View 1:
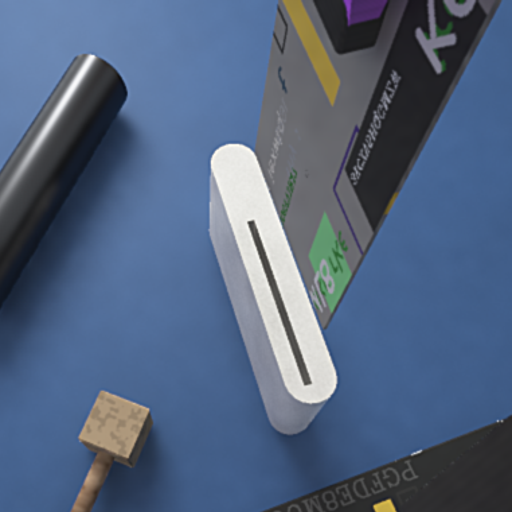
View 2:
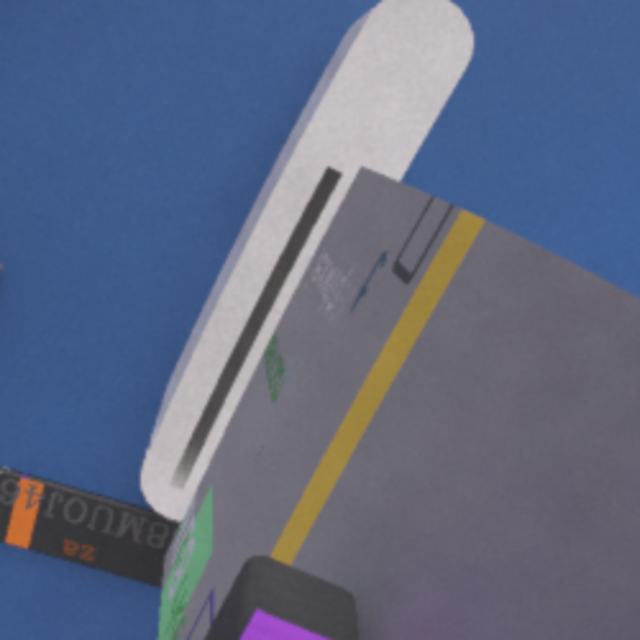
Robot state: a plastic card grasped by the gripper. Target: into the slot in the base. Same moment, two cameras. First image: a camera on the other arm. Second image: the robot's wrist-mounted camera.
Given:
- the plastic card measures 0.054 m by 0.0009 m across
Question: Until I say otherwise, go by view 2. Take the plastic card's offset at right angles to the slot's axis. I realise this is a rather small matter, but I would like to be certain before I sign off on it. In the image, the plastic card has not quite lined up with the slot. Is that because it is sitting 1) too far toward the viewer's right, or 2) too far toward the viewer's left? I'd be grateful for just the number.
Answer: 1
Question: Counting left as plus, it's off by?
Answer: -2 mm
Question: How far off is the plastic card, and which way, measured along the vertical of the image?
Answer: 3 mm toward the top
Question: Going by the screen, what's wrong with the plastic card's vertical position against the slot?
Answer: It's high
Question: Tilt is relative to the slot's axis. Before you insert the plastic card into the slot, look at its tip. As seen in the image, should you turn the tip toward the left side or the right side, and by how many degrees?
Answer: The right side, 3 degrees
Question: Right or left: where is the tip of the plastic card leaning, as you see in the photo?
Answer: left
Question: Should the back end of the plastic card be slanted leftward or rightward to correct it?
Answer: It should be slanted leftward.
